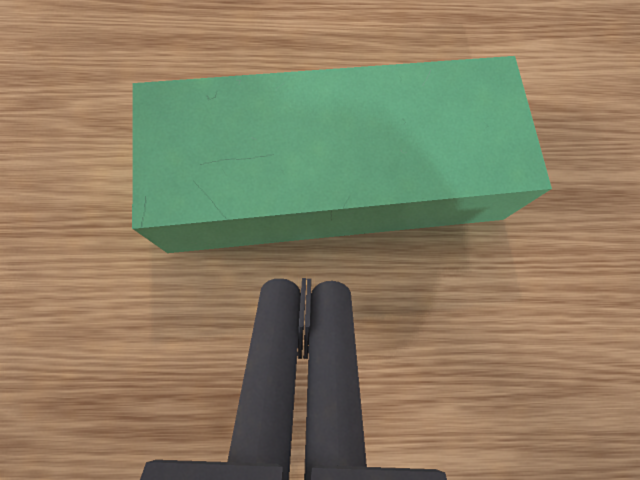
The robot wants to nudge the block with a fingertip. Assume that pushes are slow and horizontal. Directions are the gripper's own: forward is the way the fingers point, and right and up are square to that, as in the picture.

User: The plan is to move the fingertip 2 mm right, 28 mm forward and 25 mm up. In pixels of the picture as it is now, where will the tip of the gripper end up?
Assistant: (320, 169)

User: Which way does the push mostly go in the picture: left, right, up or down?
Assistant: up

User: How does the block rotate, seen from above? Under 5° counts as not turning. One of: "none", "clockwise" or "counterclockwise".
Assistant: clockwise
